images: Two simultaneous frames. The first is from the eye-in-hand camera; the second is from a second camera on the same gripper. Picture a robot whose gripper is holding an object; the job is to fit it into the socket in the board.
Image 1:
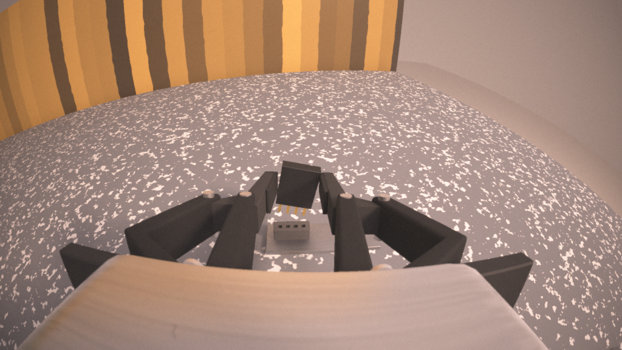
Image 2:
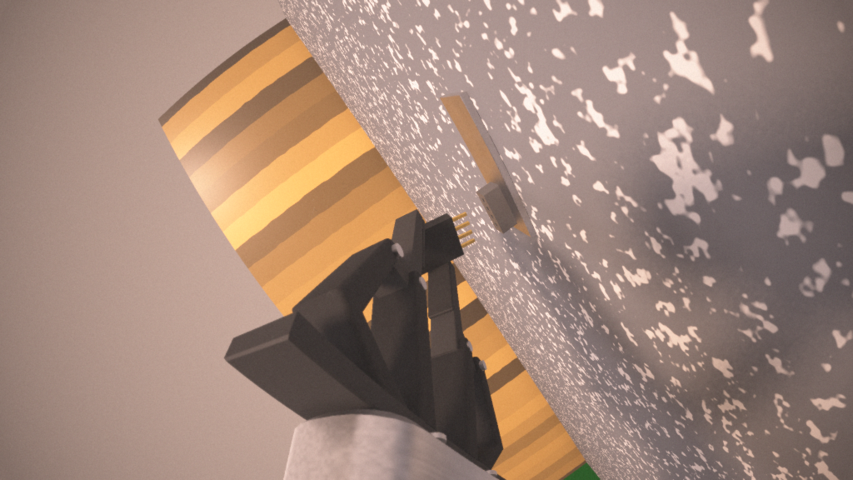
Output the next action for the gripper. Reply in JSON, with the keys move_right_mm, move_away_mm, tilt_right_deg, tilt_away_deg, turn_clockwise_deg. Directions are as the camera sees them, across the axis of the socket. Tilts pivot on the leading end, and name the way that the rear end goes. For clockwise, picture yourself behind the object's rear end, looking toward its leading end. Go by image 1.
{"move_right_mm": -0.1, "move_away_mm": 0.4, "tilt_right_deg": -11, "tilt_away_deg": 0, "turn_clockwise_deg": -3}
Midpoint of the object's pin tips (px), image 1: (291, 212)
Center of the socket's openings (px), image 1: (291, 225)
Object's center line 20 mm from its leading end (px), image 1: (297, 187)
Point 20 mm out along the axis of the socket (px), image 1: (290, 203)
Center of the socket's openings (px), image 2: (489, 212)
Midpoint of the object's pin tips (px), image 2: (470, 227)
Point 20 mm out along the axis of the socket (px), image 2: (457, 236)
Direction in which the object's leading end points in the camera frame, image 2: [0.90, -0.42, 0.13]
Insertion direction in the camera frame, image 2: [0.82, -0.57, 0.05]
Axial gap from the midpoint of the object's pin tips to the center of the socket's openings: 12.1 mm
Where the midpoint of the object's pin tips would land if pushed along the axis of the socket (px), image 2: (490, 213)
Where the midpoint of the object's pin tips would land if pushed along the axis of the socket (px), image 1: (291, 226)
